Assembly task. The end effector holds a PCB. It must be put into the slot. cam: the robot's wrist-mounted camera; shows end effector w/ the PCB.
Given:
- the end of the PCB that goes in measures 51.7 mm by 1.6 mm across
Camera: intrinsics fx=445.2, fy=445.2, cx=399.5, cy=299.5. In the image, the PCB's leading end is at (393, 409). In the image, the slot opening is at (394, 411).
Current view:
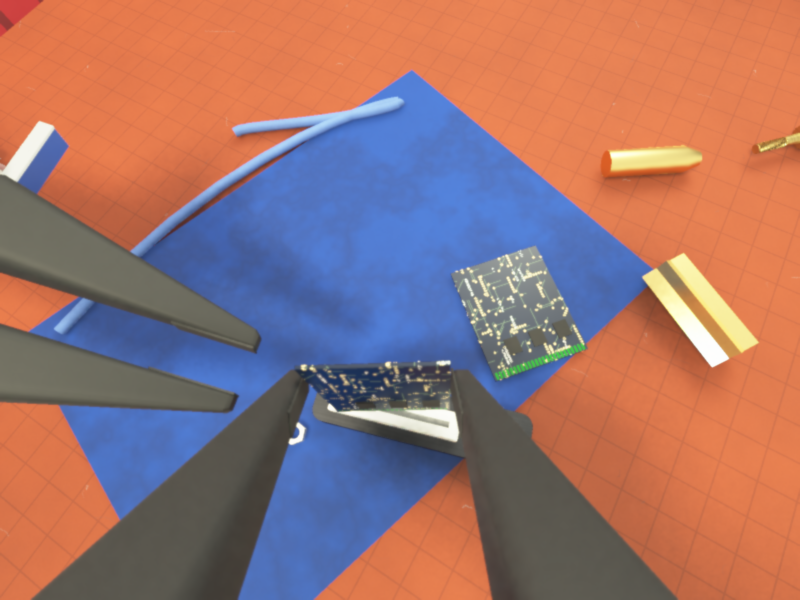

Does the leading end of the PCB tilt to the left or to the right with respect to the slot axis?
right
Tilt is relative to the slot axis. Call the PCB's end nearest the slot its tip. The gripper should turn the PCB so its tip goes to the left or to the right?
So the tip goes to the left.
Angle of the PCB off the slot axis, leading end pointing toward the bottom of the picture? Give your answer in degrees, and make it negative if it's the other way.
5.2
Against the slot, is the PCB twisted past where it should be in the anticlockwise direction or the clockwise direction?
anticlockwise
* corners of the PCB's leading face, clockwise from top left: (339, 408), (448, 406), (448, 409), (338, 412)
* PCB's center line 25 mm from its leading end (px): (386, 395)
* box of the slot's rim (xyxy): [339, 395, 450, 428]
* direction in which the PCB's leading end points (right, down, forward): [0.10, 0.44, 0.89]
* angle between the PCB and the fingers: 46.6°
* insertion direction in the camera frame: [0.05, 0.36, 0.93]
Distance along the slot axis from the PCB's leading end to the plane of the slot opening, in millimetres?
Hard to tell from nearly end-on: roughly 0 to 15 mm. A look from the side would settle it.
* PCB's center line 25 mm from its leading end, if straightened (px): (389, 401)
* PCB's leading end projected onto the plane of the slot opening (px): (394, 411)
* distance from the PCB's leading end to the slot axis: 0 mm
